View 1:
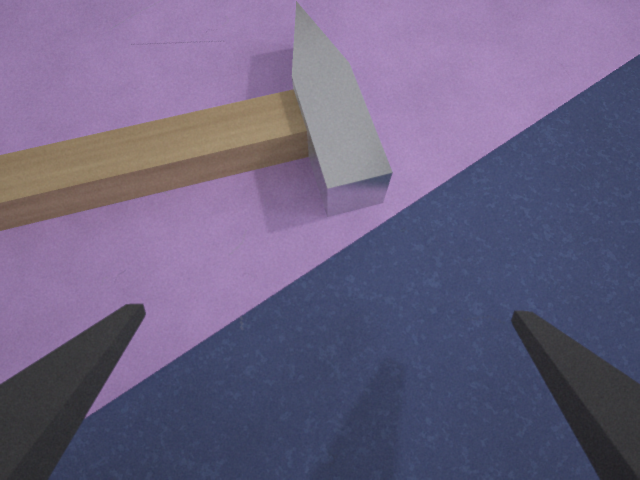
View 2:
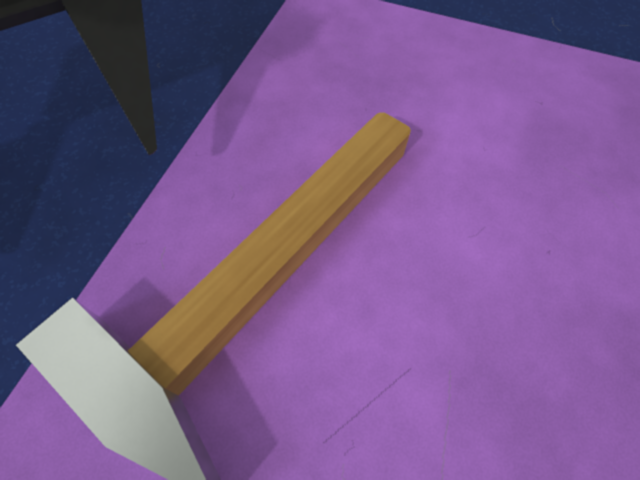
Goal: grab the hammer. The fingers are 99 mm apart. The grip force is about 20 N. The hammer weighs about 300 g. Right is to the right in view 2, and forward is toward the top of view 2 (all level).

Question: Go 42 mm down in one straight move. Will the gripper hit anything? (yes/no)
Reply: yes
